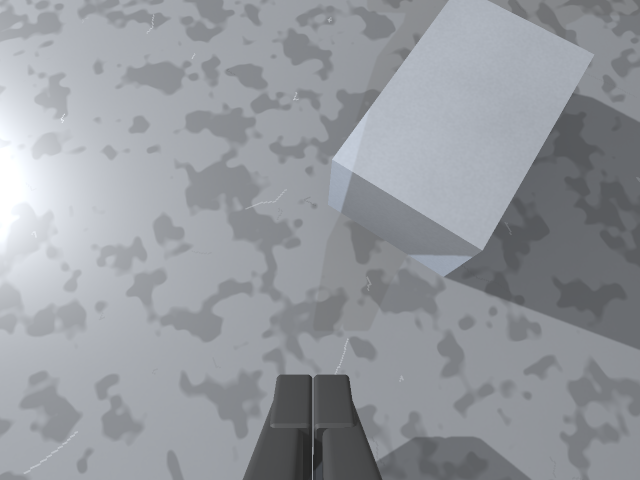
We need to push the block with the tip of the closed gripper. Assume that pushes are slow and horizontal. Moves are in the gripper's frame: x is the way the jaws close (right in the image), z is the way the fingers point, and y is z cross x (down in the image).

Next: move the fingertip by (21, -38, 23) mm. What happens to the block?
It slides along with almost no turn.
